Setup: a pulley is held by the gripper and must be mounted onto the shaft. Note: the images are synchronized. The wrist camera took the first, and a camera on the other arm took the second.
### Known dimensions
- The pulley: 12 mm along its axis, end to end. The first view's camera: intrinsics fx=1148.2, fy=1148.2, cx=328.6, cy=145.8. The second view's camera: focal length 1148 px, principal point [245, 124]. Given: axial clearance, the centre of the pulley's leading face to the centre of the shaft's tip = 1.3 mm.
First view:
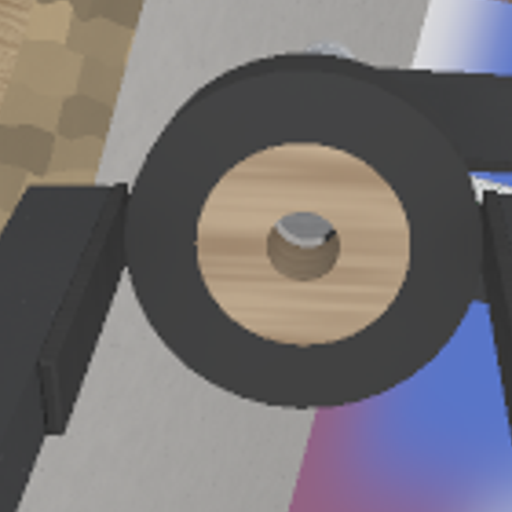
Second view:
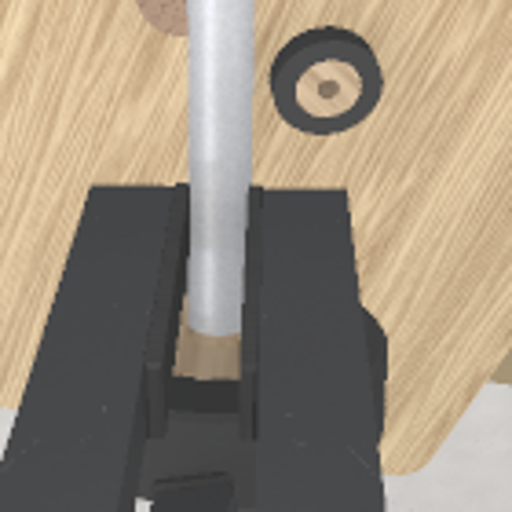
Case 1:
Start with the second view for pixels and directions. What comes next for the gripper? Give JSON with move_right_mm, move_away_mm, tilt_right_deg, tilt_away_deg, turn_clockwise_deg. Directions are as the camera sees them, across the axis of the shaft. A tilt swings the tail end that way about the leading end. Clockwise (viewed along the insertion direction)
{"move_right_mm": -0.2, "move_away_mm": 0.0, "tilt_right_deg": 0, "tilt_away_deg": 0, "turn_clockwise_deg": 0}

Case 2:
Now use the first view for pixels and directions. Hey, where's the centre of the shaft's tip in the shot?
[307, 210]

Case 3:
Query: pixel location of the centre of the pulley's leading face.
[307, 215]

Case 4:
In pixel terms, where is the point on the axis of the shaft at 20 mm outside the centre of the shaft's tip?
[300, 265]

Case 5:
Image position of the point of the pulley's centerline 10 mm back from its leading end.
[303, 241]

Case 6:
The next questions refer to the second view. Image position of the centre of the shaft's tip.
[219, 321]

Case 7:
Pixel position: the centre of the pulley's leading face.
[220, 330]

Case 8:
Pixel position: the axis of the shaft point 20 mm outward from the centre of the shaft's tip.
[218, 456]

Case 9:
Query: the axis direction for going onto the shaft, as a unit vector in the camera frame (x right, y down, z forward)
[0.01, -0.96, -0.27]

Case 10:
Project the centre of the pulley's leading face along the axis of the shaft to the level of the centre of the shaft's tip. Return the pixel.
[220, 321]

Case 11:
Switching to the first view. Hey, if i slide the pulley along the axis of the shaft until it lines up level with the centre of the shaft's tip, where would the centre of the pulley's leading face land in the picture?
[307, 211]
